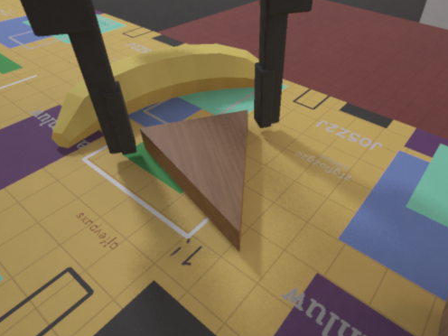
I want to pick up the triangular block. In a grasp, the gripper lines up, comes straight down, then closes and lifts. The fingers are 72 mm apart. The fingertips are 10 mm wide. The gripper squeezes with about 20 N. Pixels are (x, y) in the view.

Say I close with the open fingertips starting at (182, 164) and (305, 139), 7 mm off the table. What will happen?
A finger hits the triangular block on the way in.
